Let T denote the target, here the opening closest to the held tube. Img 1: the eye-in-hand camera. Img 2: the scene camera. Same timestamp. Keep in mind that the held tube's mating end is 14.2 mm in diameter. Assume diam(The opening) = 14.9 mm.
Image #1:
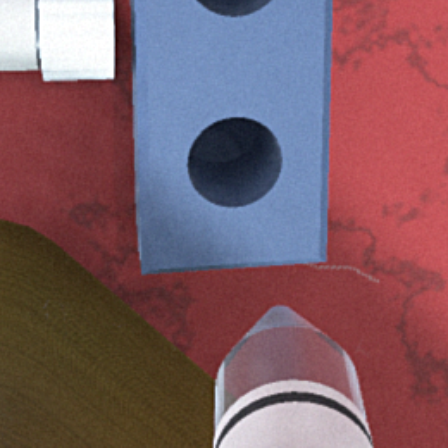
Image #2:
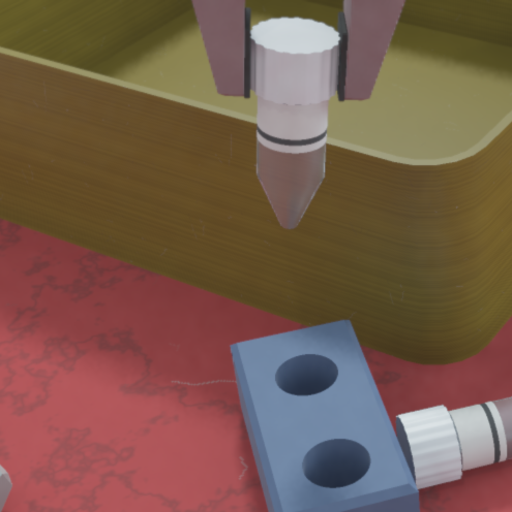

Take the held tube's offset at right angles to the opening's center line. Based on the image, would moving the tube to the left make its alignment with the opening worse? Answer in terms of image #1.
Yes

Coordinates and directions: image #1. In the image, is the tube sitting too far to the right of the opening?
No

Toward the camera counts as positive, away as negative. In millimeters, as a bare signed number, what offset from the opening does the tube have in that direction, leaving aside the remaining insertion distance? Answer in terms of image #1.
-2.6

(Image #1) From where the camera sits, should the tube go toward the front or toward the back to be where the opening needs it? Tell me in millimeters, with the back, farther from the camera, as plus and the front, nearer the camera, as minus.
-2.6 mm

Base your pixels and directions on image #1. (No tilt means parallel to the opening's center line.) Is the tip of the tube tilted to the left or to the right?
The tip is tilted to the right.

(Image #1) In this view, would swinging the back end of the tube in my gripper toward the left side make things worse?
Yes

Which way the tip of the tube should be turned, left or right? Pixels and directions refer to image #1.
It should be turned to the left.
